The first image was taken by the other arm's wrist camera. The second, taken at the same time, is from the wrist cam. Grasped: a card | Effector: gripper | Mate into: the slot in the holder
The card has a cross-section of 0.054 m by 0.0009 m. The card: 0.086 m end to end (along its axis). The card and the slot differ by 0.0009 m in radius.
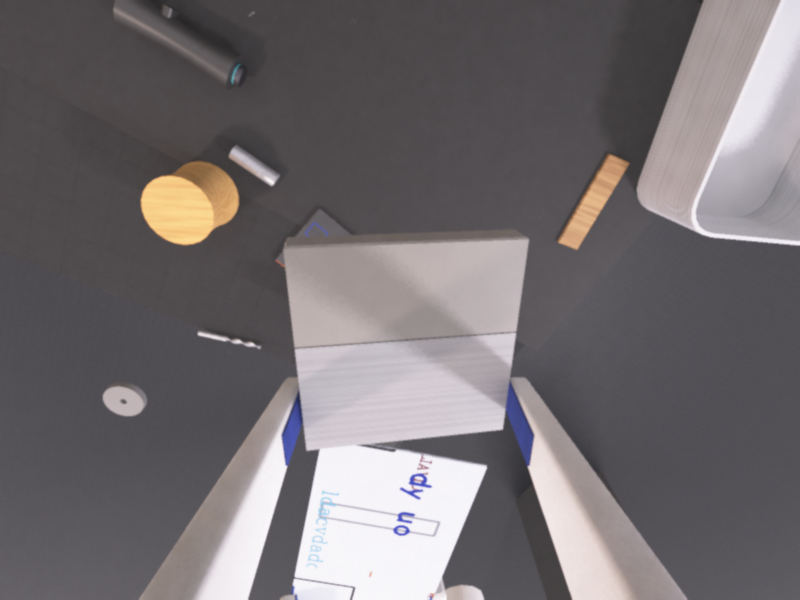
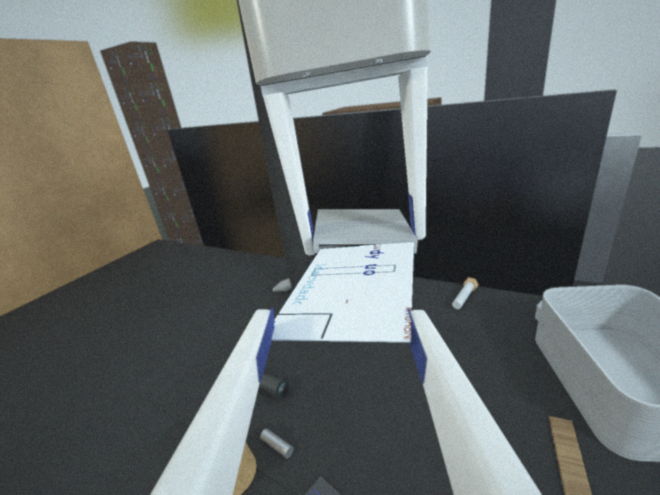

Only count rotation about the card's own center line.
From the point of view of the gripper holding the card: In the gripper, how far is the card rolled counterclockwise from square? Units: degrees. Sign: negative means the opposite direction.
9.5

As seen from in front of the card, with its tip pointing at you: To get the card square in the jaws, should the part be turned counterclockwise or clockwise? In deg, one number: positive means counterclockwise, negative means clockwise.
9.5
